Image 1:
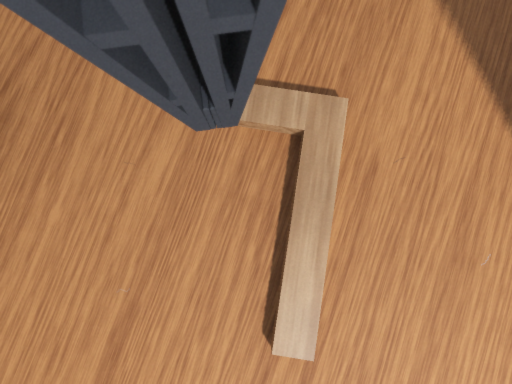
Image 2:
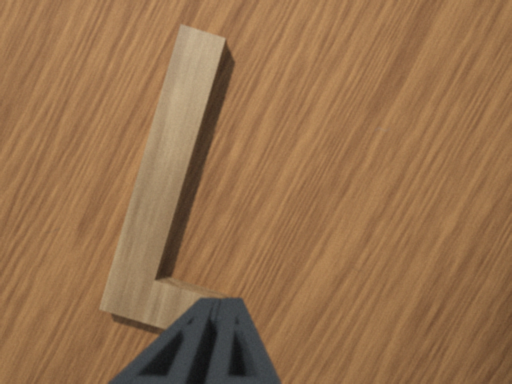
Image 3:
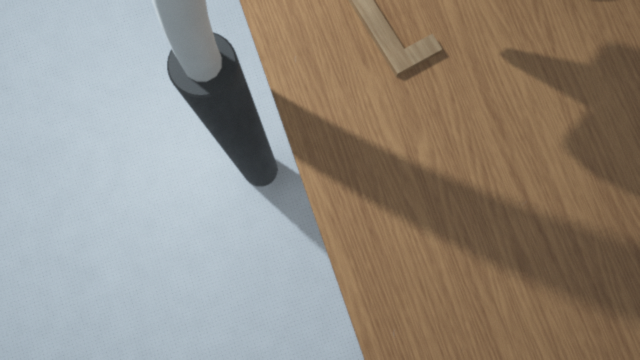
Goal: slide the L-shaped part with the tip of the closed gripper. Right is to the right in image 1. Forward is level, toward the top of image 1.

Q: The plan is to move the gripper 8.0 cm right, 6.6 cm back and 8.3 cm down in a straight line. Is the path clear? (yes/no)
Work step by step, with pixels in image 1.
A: Path of the gripper's tip: [213, 100] to [387, 284]
Height above the table: 11.9 cm to 3.7 cm
Nothing is in the way.
Answer: yes
